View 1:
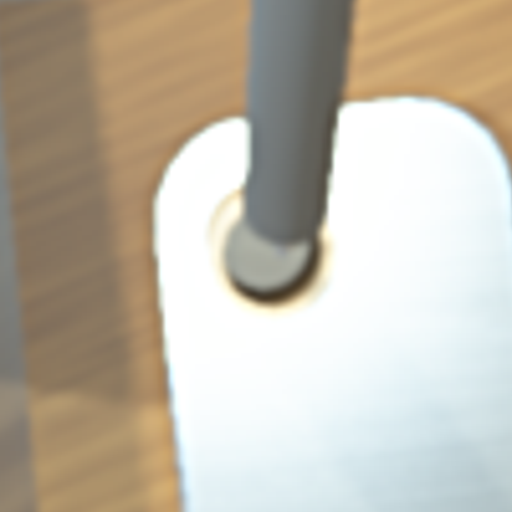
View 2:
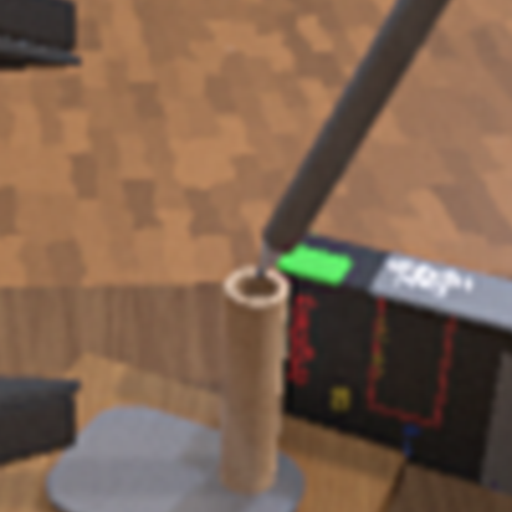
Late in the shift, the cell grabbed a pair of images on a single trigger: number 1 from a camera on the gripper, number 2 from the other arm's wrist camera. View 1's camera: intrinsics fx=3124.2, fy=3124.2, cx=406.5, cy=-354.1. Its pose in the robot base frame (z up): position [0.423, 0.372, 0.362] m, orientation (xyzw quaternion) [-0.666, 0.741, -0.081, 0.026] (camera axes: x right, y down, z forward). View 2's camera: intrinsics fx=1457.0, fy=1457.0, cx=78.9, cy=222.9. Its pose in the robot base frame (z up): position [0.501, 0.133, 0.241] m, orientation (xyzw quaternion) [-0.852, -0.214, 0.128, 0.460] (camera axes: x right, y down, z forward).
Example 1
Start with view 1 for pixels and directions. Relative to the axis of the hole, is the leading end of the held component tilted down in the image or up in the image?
Down
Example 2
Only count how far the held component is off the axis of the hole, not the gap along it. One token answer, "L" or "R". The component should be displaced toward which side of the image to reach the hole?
L
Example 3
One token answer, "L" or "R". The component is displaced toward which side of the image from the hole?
R
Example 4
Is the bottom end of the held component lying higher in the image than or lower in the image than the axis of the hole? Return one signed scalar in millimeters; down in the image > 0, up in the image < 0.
-1
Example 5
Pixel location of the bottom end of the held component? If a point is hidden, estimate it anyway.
(282, 249)
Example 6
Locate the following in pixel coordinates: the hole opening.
(273, 254)
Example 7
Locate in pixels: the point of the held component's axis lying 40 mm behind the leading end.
(297, 71)
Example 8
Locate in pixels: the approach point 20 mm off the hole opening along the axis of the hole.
(279, 263)
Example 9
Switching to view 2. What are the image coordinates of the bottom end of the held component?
(258, 275)
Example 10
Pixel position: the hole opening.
(256, 286)
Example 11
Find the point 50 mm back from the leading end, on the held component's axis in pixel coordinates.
(362, 101)
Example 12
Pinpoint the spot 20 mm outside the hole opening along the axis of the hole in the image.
(261, 204)
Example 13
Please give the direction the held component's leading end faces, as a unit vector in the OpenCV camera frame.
[-0.30, 0.66, 0.69]
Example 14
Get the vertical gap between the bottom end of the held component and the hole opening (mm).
3 mm
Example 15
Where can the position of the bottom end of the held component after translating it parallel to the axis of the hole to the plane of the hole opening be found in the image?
(257, 289)
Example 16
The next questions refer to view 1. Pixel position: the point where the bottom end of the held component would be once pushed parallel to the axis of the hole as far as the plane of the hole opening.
(281, 248)
